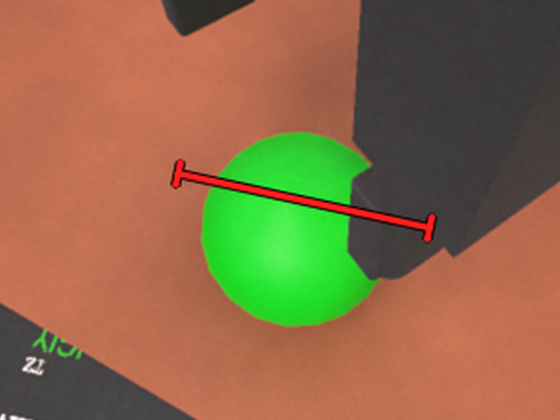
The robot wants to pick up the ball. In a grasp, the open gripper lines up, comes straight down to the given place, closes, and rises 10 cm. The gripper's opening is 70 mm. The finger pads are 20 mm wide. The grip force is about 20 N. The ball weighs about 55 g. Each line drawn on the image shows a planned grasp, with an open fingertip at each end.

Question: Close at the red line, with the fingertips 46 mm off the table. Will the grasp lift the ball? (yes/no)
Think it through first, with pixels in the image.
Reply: Open fingertips: [178, 173] and [429, 227]
Way in: clear.
The fingers overlap it by 10 mm from their tips.
They meet a corner or a slope.
That's too steep for friction to hold.
Answer: no
